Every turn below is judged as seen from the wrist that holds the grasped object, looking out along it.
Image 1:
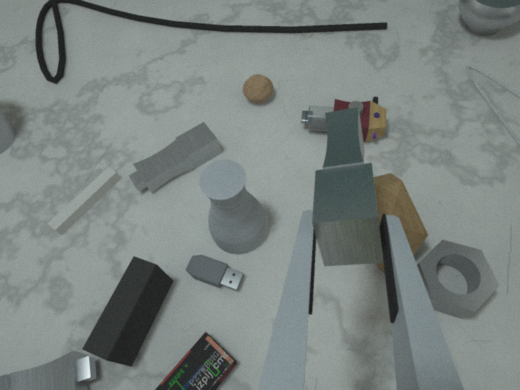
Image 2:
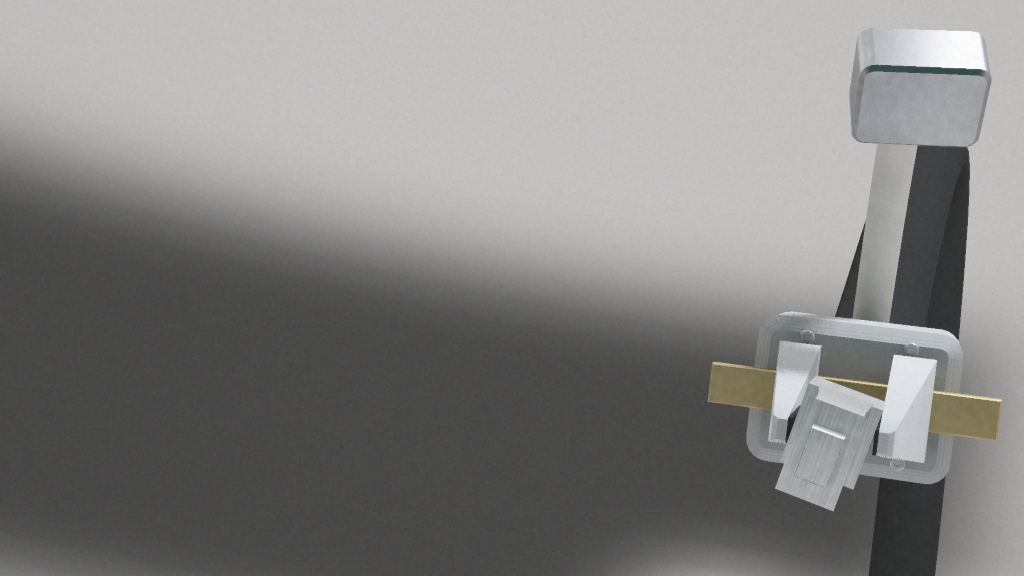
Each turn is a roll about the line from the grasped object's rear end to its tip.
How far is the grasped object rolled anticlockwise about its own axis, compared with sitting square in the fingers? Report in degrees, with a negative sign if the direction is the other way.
13
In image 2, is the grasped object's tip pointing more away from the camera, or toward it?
toward
